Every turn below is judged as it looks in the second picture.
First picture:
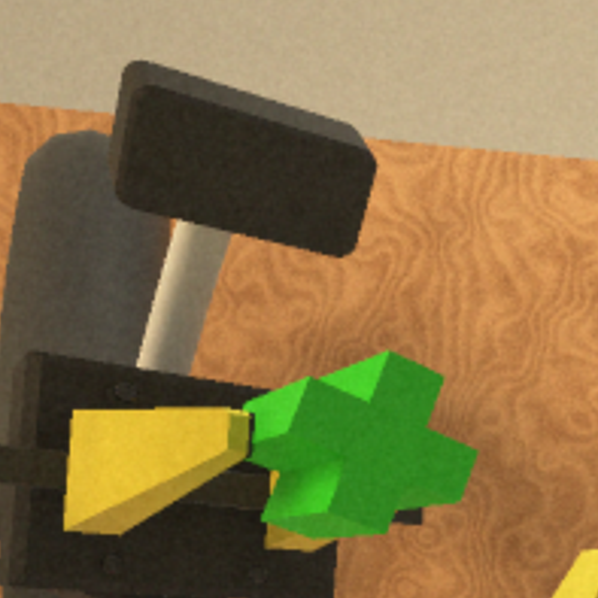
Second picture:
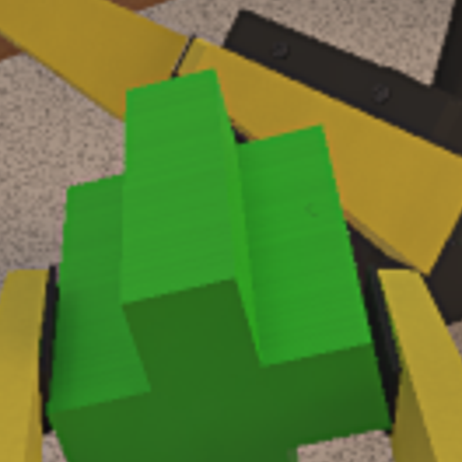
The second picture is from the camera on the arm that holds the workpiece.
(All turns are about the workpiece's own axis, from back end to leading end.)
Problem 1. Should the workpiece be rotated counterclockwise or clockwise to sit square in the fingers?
clockwise
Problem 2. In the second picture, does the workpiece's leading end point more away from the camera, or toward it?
away
